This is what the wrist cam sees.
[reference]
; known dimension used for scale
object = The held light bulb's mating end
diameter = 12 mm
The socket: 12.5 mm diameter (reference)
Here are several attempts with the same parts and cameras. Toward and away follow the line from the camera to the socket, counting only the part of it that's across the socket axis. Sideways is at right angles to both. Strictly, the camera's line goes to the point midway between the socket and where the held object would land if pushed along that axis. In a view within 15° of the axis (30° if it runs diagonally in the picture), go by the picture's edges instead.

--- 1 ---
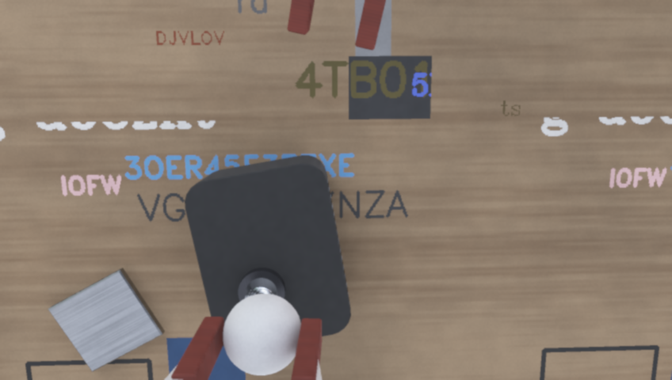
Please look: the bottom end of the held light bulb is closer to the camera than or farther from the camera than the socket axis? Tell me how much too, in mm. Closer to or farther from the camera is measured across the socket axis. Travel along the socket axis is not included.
0.1 mm closer
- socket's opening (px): (261, 293)
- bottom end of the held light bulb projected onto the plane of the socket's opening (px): (261, 293)
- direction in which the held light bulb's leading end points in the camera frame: [-0.20, -0.17, 0.97]

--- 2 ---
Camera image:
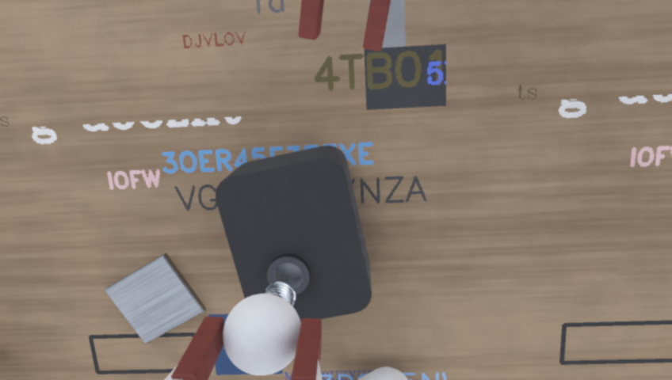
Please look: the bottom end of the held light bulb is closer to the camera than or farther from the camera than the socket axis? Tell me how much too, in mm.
3.9 mm closer
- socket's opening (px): (288, 276)
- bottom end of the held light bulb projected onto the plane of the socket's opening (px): (289, 268)
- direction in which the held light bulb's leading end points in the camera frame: [0.10, -0.25, 0.96]

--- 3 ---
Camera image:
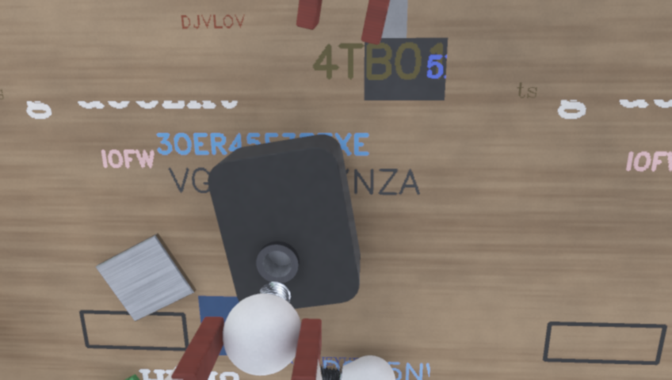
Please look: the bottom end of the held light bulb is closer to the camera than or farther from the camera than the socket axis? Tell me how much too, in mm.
1.6 mm closer
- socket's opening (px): (277, 264)
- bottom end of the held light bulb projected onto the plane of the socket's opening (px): (286, 264)
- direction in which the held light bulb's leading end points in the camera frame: [0.02, -0.25, 0.97]

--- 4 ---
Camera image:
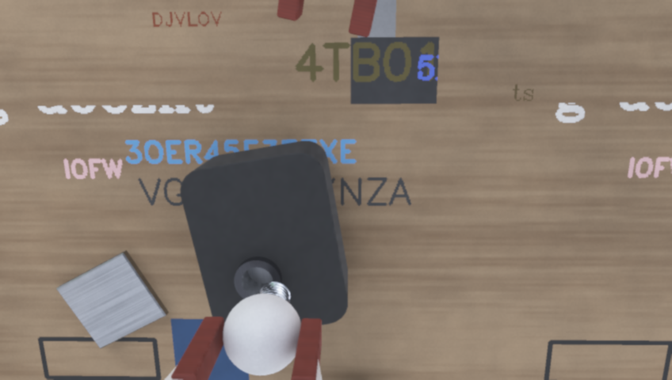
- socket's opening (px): (257, 282)
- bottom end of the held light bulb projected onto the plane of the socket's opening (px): (277, 286)
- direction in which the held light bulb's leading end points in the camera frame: [0.02, -0.25, 0.97]

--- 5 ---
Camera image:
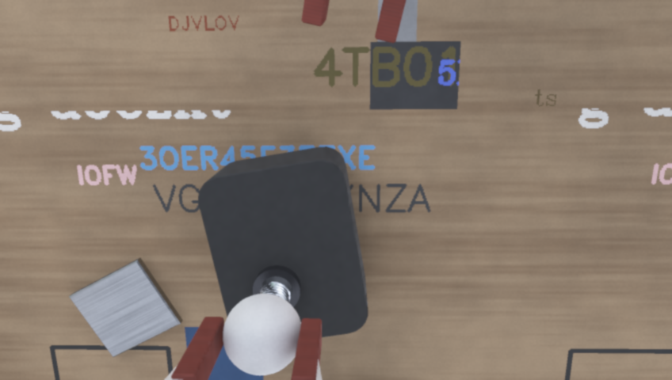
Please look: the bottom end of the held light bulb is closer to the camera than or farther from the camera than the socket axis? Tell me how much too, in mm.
0.0 mm
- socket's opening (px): (276, 291)
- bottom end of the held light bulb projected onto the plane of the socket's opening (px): (276, 291)
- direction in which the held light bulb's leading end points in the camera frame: [0.02, -0.25, 0.97]

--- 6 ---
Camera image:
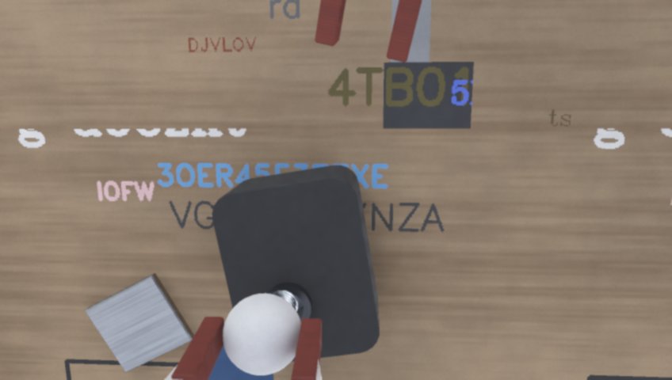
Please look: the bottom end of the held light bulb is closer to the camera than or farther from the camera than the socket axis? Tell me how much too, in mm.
2.1 mm closer
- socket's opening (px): (287, 308)
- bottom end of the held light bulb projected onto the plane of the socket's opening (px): (284, 301)
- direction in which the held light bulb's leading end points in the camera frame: [0.14, -0.11, 0.98]

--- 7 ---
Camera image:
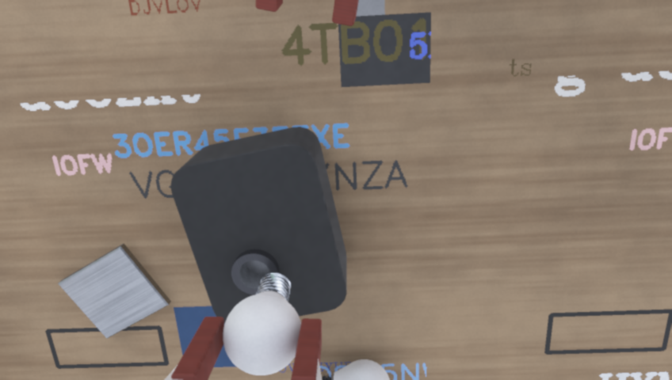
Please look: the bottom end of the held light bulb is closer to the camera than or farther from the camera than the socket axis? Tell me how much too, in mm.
3.2 mm closer
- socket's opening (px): (254, 274)
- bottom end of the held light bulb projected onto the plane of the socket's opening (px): (278, 274)
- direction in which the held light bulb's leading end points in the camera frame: [0.04, -0.41, 0.91]

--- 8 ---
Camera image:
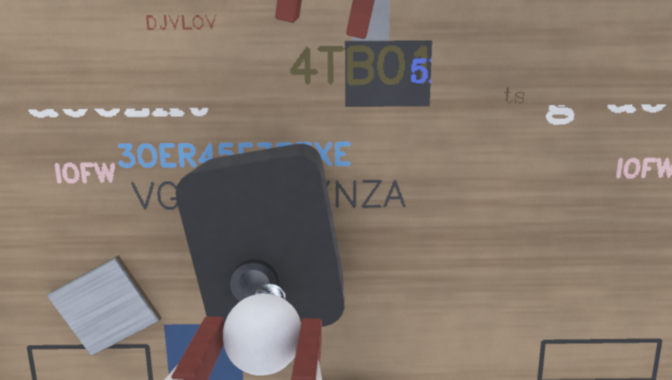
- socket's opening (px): (253, 284)
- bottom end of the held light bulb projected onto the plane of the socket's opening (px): (272, 290)
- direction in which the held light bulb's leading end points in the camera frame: [-0.05, -0.21, 0.98]
